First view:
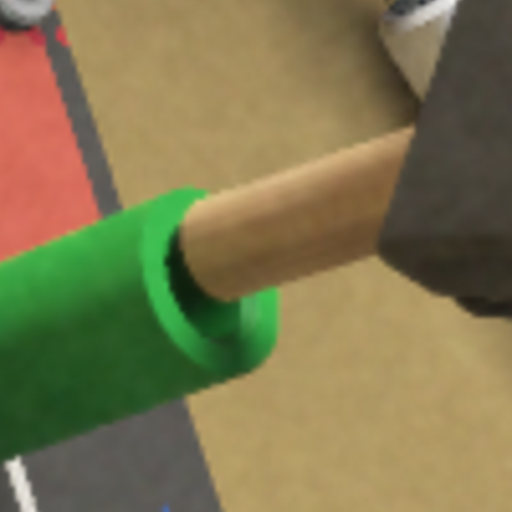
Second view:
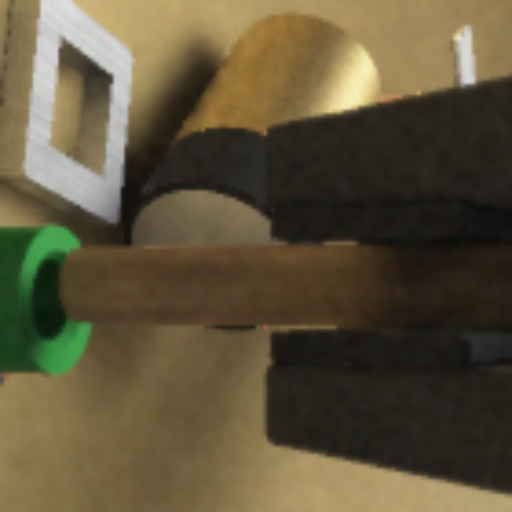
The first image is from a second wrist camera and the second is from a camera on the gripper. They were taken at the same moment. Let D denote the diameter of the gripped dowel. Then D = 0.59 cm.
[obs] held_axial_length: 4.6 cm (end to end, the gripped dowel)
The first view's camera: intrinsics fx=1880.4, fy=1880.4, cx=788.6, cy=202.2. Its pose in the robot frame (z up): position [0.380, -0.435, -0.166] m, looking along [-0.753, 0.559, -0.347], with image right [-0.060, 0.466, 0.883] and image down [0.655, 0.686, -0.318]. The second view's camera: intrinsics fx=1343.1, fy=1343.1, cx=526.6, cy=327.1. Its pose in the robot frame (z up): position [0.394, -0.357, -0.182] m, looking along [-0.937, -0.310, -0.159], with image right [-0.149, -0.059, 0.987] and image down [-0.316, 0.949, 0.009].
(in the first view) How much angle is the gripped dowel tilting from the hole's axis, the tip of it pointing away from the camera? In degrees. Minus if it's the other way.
+2

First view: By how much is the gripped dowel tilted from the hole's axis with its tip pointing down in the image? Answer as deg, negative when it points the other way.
-3

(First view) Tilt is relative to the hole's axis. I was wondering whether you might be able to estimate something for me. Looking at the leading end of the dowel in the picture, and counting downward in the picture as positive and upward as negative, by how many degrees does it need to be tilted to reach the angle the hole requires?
+3°
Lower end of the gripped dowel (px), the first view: (219, 249)
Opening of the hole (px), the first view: (213, 281)
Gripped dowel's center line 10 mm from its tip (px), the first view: (363, 201)
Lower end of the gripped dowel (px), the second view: (81, 285)
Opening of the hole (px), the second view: (57, 300)
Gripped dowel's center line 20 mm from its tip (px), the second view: (331, 285)
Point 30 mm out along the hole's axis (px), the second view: (450, 302)
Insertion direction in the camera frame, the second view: [-0.99, -0.01, 0.16]
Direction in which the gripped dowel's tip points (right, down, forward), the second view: [-0.98, -0.01, 0.22]
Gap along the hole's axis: 1.3 mm
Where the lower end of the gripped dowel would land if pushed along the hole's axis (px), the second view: (64, 285)
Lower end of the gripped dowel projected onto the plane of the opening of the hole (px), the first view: (200, 257)
